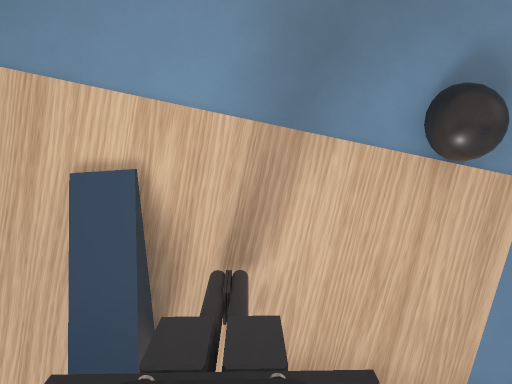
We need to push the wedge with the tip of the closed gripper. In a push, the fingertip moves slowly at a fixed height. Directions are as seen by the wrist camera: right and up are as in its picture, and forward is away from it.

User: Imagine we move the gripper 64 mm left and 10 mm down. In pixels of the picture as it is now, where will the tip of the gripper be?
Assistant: [99, 304]

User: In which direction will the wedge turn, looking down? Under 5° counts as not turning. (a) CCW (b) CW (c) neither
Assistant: b
